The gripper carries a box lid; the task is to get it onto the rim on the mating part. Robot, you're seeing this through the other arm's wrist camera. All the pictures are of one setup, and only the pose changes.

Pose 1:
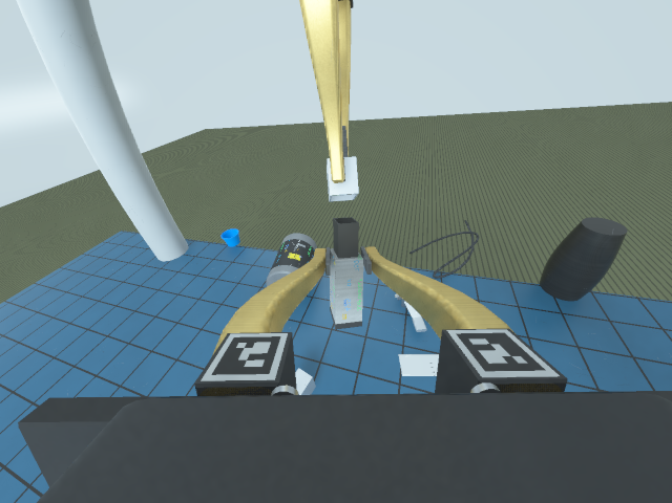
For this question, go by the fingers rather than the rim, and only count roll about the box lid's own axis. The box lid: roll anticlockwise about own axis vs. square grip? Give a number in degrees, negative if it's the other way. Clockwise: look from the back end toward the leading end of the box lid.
13

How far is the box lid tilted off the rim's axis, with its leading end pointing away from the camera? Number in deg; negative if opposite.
-18

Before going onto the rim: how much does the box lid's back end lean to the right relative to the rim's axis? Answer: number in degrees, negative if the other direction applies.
-4
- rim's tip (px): [345, 220]

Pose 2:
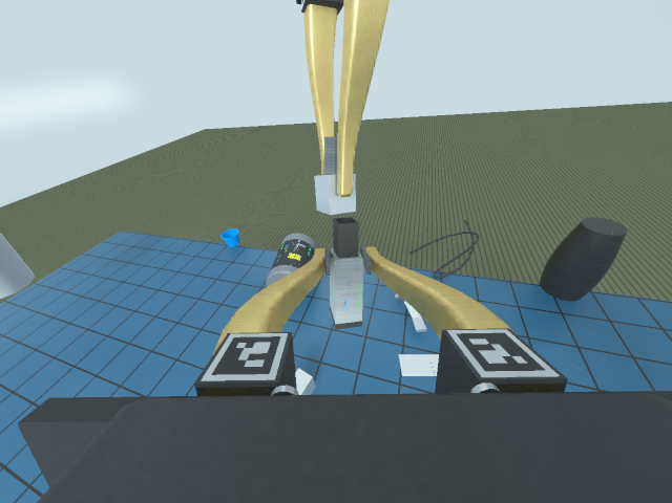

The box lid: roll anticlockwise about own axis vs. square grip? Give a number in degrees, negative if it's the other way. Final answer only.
9

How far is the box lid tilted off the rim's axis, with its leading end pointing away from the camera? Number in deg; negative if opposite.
-1

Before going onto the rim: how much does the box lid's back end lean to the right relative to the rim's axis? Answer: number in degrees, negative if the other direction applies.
-2
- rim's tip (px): [345, 220]

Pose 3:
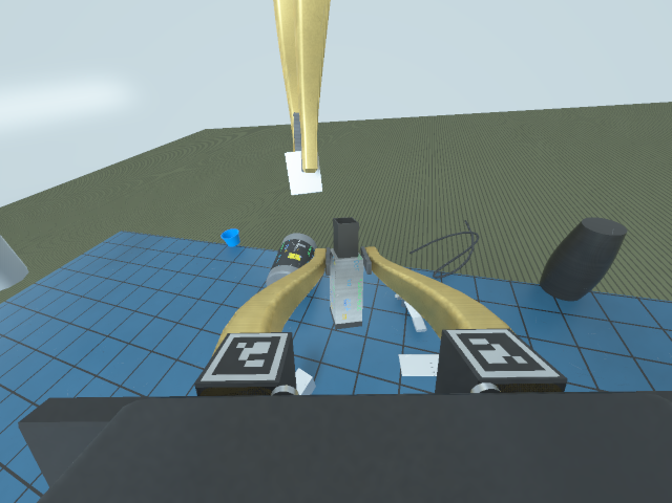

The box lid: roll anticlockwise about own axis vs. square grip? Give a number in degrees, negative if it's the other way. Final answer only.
-10

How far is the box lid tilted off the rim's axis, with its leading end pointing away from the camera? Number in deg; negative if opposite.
-1

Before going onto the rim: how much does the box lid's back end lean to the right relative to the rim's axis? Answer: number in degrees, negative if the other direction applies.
-5
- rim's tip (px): [345, 220]

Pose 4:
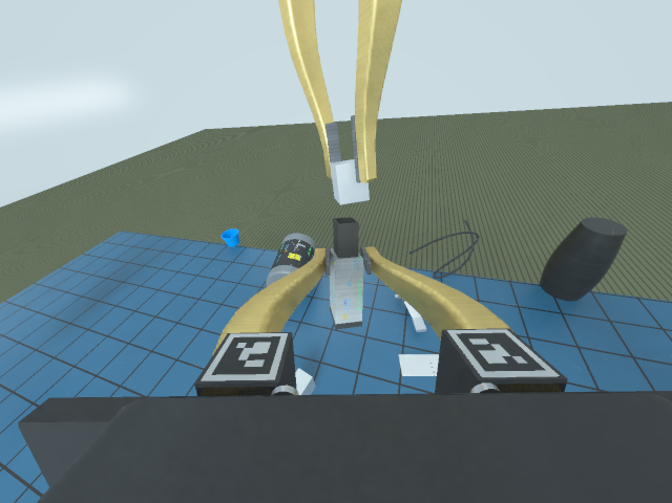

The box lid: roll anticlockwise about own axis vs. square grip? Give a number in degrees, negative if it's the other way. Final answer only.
-21

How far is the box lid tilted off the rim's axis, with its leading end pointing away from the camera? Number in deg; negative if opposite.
4

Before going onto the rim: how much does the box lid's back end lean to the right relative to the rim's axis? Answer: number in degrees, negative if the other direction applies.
-6
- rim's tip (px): [345, 220]

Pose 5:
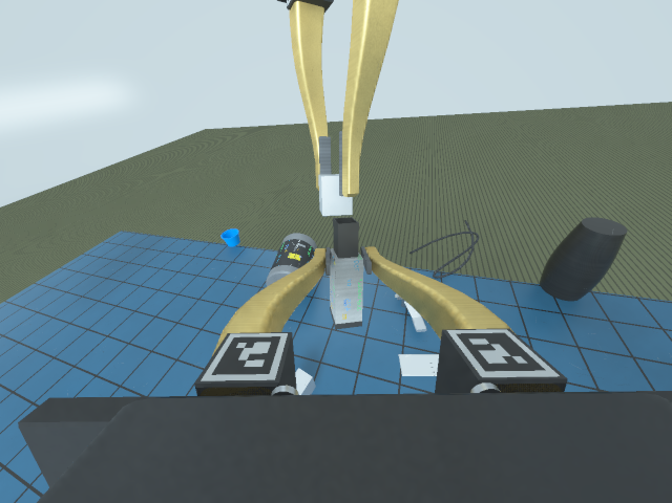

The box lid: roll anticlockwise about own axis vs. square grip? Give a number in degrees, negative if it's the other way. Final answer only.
-18

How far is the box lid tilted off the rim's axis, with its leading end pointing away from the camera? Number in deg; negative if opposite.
0

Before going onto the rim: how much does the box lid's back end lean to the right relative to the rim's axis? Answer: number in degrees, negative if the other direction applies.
0
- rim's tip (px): [345, 220]

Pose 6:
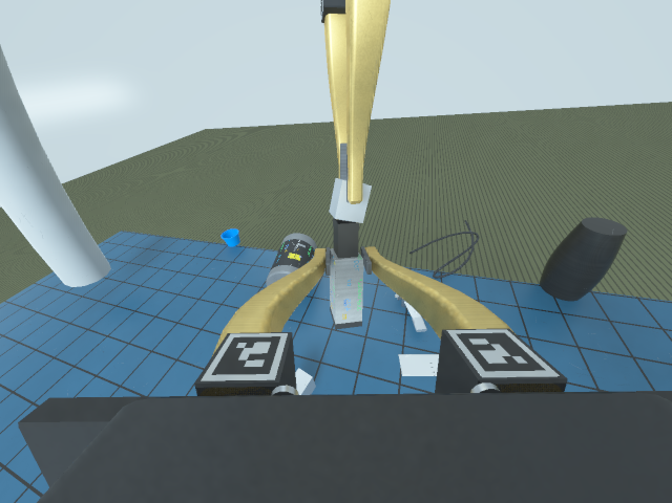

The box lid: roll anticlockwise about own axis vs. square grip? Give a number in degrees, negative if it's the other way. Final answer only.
3

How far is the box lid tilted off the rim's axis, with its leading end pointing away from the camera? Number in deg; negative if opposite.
-3

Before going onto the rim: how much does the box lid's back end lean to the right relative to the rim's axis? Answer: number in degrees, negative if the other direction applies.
12
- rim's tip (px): [345, 220]

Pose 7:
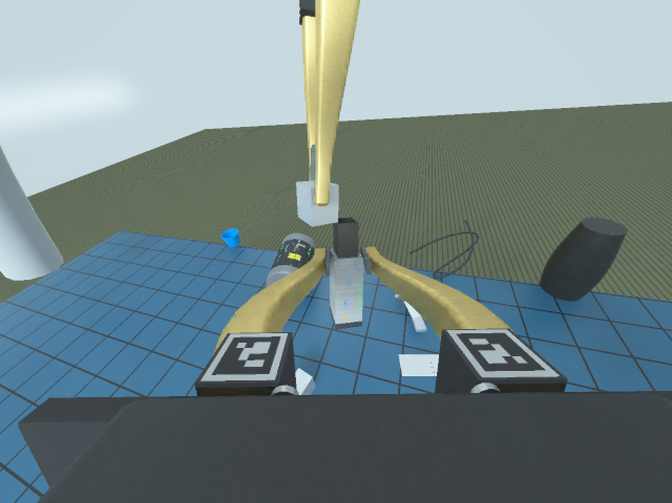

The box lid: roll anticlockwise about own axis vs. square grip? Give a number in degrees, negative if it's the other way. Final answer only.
20

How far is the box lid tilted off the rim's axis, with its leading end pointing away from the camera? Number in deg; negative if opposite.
5

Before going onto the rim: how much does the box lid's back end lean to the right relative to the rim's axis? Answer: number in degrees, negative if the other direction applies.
1
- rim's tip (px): [345, 220]
